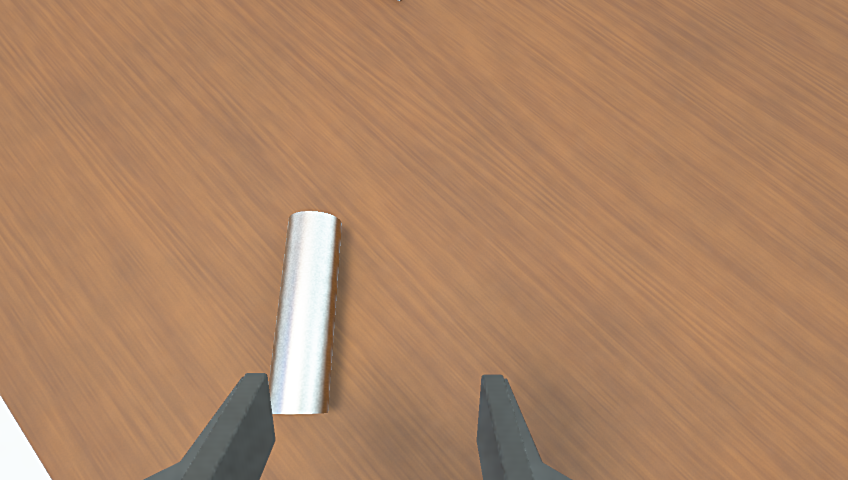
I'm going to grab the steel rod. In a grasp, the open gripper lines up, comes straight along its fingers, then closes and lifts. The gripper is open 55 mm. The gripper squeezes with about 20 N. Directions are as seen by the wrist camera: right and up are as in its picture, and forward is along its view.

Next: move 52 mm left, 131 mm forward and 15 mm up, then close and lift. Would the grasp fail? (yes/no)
no

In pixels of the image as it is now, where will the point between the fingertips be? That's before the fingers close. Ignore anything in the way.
(311, 291)

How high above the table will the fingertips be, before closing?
14 mm

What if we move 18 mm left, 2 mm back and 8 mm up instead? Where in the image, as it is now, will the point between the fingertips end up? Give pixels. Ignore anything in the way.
(306, 382)

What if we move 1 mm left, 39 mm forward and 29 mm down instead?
(385, 445)

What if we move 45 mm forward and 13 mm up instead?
(389, 324)

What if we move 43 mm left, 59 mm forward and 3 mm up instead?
(286, 343)

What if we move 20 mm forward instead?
(383, 382)

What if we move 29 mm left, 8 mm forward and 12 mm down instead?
(279, 438)

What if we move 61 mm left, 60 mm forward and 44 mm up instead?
(243, 243)
